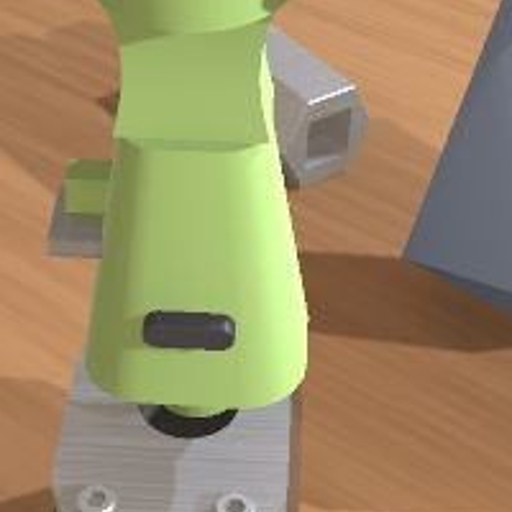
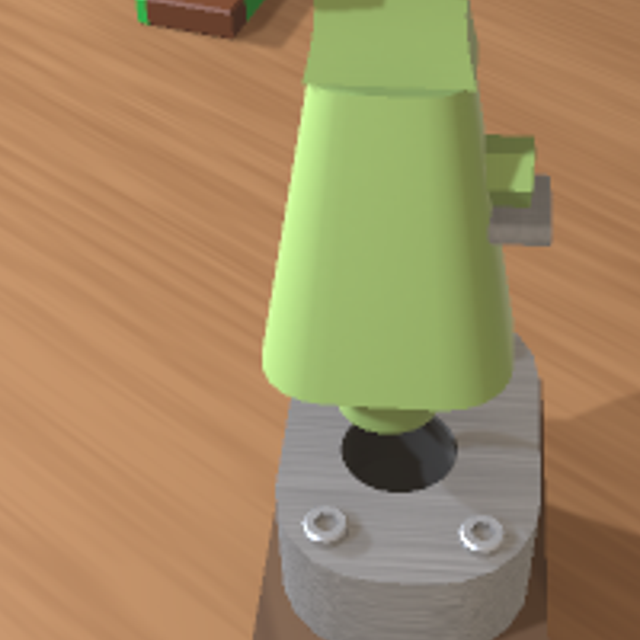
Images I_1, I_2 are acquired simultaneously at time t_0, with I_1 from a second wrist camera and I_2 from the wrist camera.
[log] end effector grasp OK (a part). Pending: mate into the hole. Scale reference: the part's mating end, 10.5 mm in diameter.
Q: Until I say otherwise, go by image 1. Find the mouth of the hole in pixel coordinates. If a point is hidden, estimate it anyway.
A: (189, 401)
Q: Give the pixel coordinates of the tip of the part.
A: (197, 382)
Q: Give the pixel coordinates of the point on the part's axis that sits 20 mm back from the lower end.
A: (196, 244)
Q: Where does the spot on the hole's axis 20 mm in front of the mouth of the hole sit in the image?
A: (187, 262)
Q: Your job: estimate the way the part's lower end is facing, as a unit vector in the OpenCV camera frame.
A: [0.00, 0.59, 0.81]
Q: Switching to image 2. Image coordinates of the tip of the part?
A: (389, 398)
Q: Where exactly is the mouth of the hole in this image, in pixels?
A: (399, 448)
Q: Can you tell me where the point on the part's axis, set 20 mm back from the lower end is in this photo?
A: (390, 225)
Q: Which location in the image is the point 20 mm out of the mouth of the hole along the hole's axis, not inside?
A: (402, 295)
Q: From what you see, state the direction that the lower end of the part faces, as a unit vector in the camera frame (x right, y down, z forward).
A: [0.00, 0.72, 0.69]
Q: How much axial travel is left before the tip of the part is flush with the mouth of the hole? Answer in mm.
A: 5 mm
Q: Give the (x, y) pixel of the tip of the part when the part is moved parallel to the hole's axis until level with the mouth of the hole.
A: (388, 433)
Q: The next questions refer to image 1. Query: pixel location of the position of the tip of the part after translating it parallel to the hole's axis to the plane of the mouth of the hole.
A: (198, 414)
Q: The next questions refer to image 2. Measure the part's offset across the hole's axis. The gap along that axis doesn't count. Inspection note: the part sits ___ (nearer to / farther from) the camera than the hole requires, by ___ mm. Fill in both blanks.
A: Farther from, 2 mm
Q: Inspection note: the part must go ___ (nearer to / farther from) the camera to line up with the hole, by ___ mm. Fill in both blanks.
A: Nearer to, 2 mm
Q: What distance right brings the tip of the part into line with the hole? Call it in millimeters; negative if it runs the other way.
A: 1
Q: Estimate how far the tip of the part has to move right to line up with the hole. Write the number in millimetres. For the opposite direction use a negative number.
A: 1
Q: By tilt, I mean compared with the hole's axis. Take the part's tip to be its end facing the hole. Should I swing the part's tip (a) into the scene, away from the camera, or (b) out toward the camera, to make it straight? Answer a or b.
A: a
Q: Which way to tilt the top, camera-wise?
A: Toward the camera.
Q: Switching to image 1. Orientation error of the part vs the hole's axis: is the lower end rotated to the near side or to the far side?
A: far side
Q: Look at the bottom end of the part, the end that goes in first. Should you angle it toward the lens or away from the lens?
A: toward
